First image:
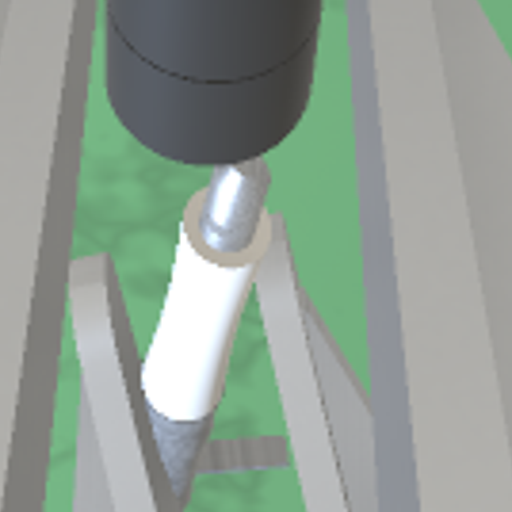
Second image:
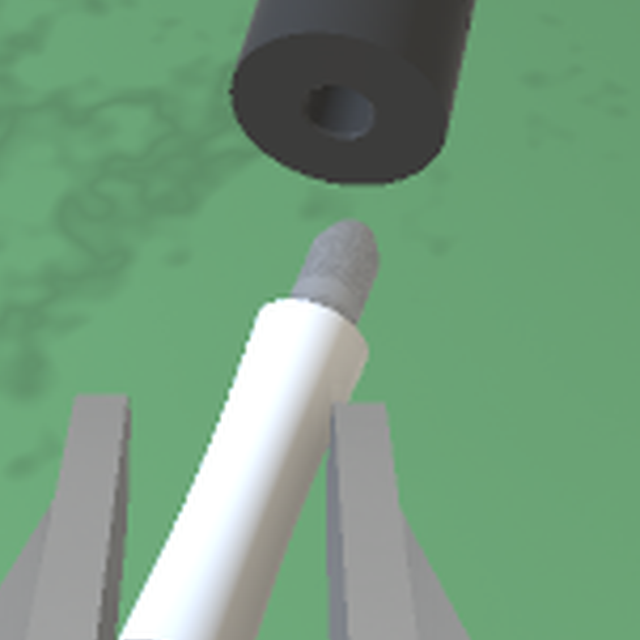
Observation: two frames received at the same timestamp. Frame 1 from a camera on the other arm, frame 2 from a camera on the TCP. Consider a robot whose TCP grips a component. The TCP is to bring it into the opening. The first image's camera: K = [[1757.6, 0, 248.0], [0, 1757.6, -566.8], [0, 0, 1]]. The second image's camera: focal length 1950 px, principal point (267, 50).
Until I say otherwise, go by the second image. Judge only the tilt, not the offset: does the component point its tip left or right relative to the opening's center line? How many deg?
7° right
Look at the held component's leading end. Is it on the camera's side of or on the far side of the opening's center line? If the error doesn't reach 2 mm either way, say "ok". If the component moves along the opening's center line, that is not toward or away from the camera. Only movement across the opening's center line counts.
ok
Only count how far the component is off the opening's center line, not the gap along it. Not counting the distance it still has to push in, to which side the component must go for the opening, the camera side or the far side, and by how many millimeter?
To the far side, 1.3 mm.
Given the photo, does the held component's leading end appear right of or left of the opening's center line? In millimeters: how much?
3.4 mm right
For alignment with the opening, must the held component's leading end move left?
yes
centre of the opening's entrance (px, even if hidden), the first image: (208, 71)
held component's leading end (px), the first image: (246, 161)
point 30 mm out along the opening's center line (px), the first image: (194, 271)
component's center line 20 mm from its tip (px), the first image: (208, 289)
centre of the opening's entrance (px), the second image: (337, 112)
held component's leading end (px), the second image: (355, 233)
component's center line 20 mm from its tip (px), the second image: (261, 463)
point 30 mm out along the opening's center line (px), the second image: (247, 447)
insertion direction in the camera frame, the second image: [0.22, -0.70, 0.67]
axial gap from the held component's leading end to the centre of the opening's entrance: 11.7 mm
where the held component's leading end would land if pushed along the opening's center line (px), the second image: (384, 112)
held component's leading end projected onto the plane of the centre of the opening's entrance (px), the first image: (254, 77)
